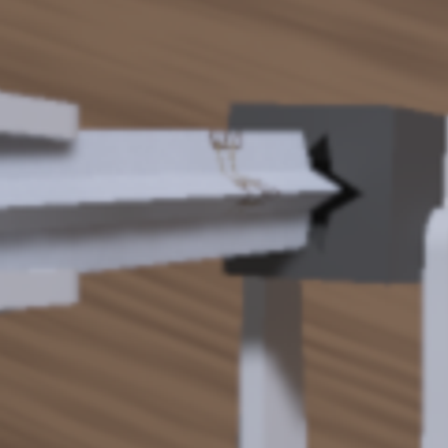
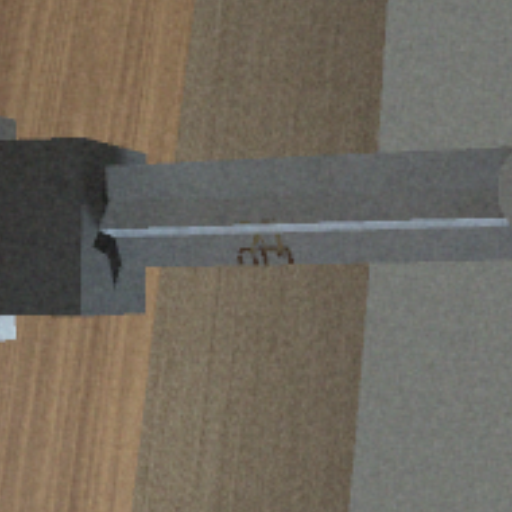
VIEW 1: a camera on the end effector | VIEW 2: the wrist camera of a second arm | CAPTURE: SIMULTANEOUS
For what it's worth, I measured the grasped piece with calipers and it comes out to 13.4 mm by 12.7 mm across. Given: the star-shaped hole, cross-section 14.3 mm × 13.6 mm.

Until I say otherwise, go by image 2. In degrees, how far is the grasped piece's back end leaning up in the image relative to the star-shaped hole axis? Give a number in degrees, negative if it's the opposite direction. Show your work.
Tip at [119, 212]
30 mm back along its center line: [348, 204]
If it were straight, that would be at [351, 210]
The difference has a component of 5.8 px up in the image
At about 8.39 px/mm, that's 5.8 / 8.39 = 0.7 mm
Its back end leans asin(0.7 / 30) = 1° that way, so its tip points down in the image
=> 1
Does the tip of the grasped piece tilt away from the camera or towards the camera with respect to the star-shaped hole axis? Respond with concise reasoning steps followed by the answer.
Tip at [119, 212]
30 mm back along its center line: [348, 204]
If it were straight, that would be at [351, 210]
The difference has a component of 2.6 px towards the camera
At about 1.85 px/mm, that's 2.6 / 1.85 = 1.4 mm
Its back end leans asin(1.4 / 30) = 3° that way, so its tip points away from the camera
=> away
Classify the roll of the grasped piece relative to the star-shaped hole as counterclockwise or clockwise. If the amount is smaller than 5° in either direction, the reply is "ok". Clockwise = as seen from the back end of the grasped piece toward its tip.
ok
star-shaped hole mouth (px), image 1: [306, 191]
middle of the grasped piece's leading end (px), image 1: [287, 190]
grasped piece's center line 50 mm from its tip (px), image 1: [51, 201]
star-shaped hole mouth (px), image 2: [115, 230]
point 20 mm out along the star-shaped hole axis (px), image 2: [267, 229]
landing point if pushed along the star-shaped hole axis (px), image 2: [116, 212]
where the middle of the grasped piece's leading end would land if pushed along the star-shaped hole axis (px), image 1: [289, 190]
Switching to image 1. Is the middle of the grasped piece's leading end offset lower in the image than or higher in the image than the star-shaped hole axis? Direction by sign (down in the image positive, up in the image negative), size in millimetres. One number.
-0.1
